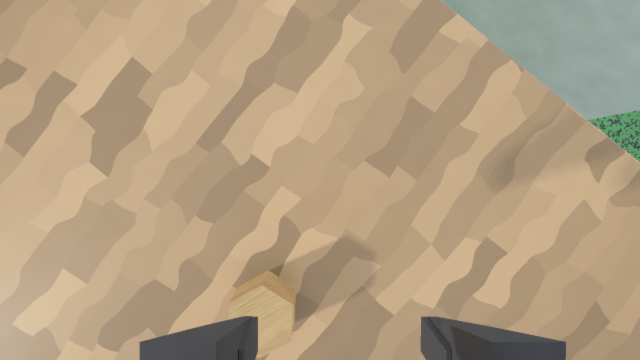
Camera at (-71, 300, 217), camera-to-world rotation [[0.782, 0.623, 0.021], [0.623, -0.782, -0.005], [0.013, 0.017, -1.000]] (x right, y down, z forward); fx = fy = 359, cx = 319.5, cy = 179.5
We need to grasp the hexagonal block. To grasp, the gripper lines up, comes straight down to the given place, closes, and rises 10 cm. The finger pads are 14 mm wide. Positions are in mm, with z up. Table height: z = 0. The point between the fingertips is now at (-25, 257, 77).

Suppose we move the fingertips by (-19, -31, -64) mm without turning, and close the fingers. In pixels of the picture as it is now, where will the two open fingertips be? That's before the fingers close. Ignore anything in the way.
(216, 305) and (328, 305)

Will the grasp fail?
No.

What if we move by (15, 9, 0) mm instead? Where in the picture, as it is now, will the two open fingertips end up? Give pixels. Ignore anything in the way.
(302, 337) and (463, 337)

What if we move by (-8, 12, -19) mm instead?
(267, 283) and (411, 283)

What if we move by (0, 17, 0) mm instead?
(284, 300) and (446, 300)

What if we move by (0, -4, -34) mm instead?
(263, 309) and (394, 309)

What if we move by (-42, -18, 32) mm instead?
(94, 342) and (305, 342)

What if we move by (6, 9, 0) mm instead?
(284, 324) and (446, 324)

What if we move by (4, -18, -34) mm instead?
(253, 335) and (384, 335)
